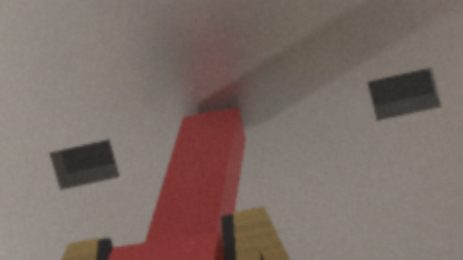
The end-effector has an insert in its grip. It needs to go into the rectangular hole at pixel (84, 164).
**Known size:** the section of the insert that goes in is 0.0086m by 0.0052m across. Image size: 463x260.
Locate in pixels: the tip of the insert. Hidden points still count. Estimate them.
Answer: [214, 126]
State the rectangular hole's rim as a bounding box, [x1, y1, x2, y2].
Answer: [49, 139, 120, 190]
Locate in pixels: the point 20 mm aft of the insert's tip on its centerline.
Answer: [201, 184]
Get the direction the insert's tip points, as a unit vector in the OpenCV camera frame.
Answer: [0.13, -0.22, 0.97]
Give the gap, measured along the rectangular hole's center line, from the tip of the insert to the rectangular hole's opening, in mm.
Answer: 2
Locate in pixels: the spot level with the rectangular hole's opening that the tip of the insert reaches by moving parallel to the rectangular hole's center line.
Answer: [215, 122]
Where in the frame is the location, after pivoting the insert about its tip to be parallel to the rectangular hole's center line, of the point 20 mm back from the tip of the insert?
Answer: [208, 180]
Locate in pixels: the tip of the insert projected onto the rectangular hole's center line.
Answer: [82, 169]
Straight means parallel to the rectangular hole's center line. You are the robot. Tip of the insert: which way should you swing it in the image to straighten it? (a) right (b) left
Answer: b
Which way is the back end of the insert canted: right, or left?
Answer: It's canted left.
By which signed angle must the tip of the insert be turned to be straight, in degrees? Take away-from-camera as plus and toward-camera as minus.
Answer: +2°
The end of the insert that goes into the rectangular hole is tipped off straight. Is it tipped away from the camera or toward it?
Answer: toward
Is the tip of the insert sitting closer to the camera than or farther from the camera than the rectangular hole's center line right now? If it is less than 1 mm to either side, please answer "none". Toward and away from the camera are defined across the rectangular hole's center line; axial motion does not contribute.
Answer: Closer
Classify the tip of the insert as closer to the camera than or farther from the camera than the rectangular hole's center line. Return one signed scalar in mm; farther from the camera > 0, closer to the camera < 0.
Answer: -12
